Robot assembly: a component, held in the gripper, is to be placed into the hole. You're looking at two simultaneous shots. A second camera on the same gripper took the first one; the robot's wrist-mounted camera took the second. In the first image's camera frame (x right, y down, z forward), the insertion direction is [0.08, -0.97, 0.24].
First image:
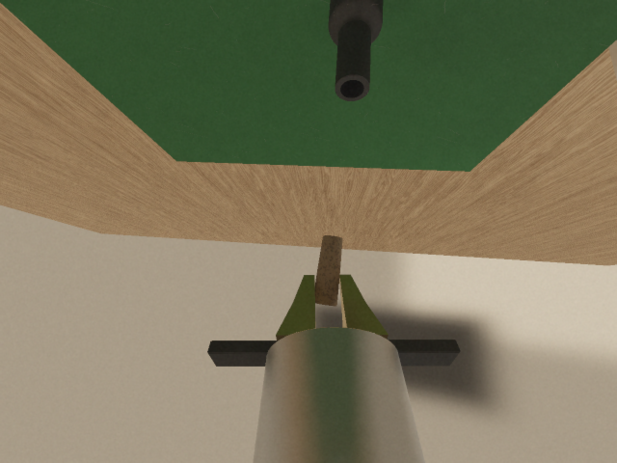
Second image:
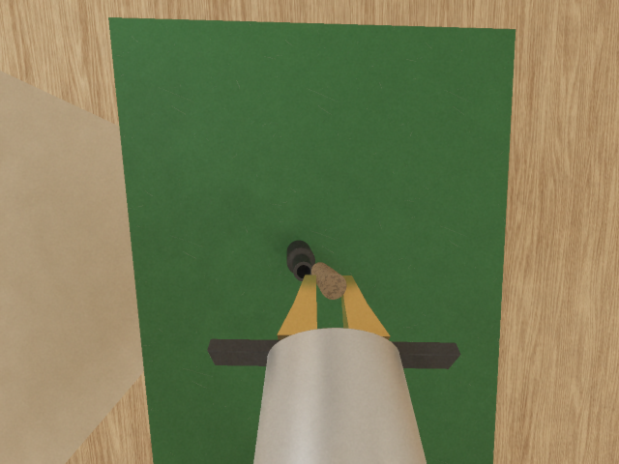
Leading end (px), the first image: (332, 237)
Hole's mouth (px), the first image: (352, 89)
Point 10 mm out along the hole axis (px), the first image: (351, 103)
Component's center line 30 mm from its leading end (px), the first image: (326, 287)
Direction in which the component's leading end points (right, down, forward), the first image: [0.14, -0.97, 0.19]
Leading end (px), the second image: (320, 271)
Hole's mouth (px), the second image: (303, 271)
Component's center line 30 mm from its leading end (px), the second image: (329, 282)
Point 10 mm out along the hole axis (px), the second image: (304, 274)
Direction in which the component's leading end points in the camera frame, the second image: [-0.14, -0.06, 0.99]
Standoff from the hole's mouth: 86.7 mm
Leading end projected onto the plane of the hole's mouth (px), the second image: (309, 249)
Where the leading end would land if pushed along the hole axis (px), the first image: (339, 114)
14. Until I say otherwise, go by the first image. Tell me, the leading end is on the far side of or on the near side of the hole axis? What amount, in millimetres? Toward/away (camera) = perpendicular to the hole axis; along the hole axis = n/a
Far side, 22.5 mm
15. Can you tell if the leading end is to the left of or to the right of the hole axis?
Left
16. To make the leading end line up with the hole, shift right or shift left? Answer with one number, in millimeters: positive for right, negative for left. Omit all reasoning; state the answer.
7.0
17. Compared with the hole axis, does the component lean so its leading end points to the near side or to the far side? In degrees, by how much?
Near side, 2 degrees
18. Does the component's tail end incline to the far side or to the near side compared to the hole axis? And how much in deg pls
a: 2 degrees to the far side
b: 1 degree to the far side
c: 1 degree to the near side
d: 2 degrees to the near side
a
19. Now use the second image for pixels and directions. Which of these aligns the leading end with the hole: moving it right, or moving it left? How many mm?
Left, 5.8 mm
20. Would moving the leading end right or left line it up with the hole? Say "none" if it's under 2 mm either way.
Left
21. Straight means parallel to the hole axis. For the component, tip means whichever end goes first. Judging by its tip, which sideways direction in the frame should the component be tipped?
Right
